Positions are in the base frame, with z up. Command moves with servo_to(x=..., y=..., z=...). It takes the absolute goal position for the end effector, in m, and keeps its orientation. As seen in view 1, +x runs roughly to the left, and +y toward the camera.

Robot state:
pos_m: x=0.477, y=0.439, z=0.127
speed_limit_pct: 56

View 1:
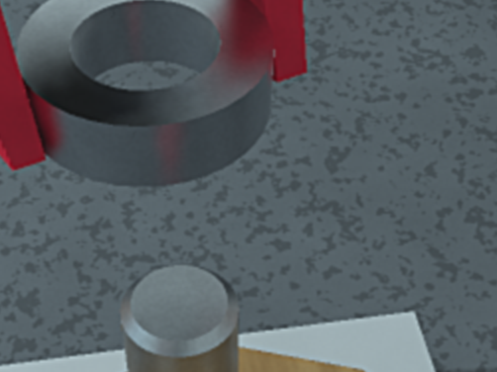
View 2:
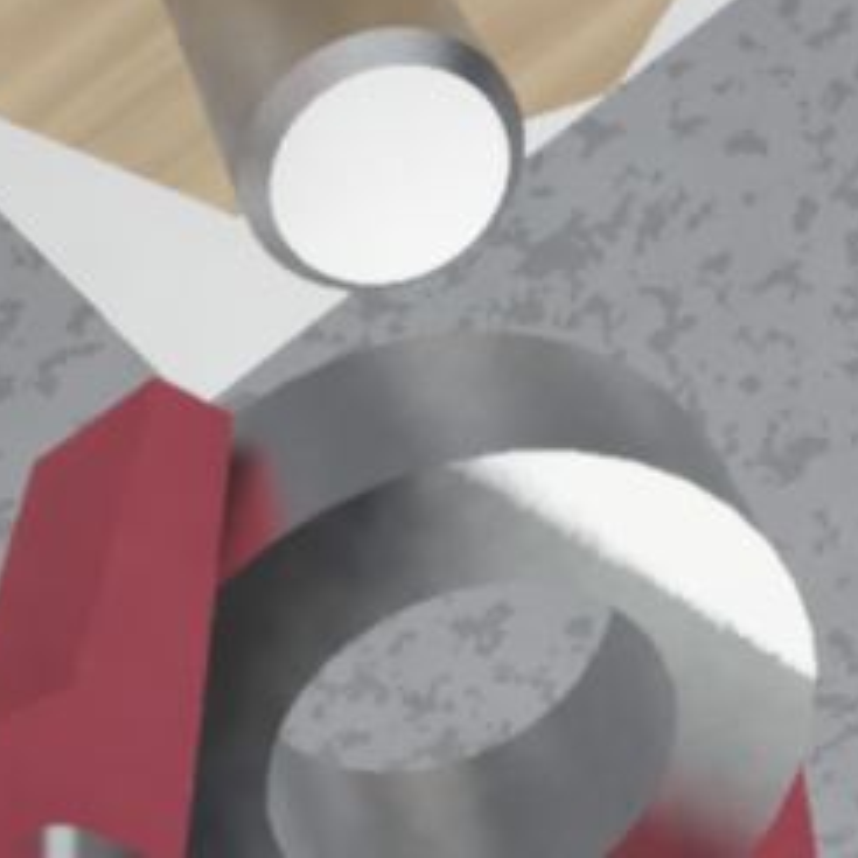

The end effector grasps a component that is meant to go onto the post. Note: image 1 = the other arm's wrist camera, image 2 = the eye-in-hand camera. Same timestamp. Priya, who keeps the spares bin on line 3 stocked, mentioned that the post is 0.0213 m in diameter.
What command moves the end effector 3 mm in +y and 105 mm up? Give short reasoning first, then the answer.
Now at x=0.477, y=0.439, z=0.127
Move by x=0.000, y=0.003, z=0.105
x: 0.477 + 0.000 = 0.477
y: 0.439 + 0.003 = 0.442
z: 0.127 + 0.105 = 0.232
Final answer: servo_to(x=0.477, y=0.442, z=0.232)
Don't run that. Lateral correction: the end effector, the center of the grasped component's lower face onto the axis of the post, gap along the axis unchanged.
servo_to(x=0.475, y=0.449, z=0.127)
